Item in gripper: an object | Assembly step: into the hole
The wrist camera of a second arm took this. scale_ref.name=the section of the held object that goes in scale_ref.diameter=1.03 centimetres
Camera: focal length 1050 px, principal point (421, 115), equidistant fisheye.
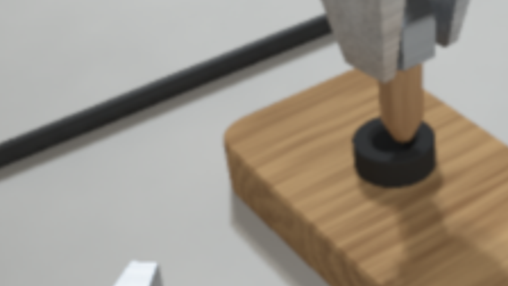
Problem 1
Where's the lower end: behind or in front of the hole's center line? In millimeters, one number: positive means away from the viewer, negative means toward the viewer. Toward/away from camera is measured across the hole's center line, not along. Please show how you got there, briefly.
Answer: Lower end at (403, 136), hole at (393, 137)
Gap along the axis ≈ 2.1 mm
Pushed straight in, it lands at (403, 143)
Its miss has a component of 6.7 px toward the viewer
Scale that way ≈ 2.5 px/mm
Offset = 6.7 / 2.5 = 2.7 mm
So: -2.7
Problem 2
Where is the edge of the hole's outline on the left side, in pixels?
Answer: (371, 138)
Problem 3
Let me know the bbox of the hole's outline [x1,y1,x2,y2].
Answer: [371, 124, 416, 150]
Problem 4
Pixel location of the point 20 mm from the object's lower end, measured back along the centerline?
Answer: (399, 64)
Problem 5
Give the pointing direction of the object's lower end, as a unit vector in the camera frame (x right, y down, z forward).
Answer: [0.03, 0.82, 0.58]
